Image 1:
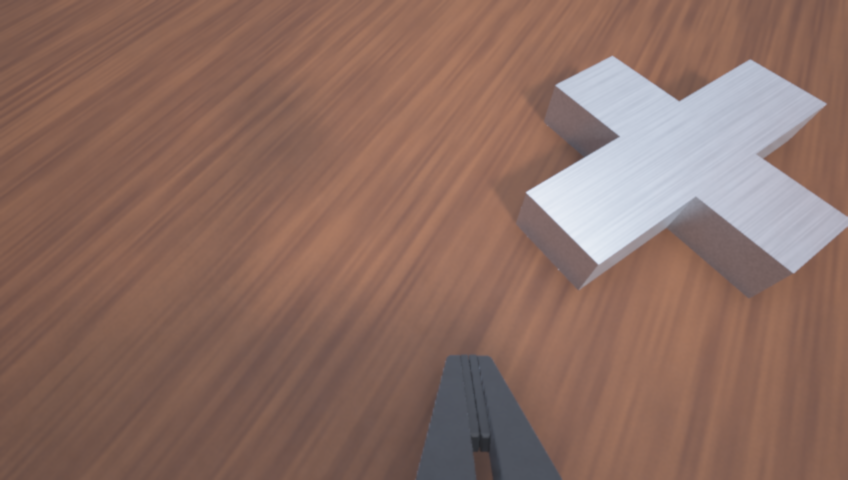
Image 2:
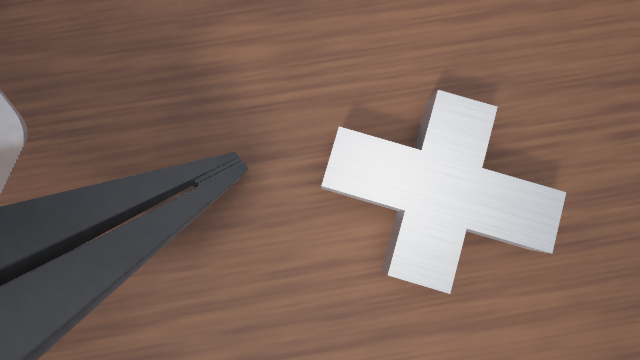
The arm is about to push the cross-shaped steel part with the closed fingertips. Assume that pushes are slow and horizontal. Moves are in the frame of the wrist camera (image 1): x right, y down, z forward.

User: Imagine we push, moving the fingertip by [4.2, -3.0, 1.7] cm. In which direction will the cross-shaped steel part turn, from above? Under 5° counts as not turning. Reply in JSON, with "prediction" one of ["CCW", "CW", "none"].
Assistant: {"prediction": "none"}
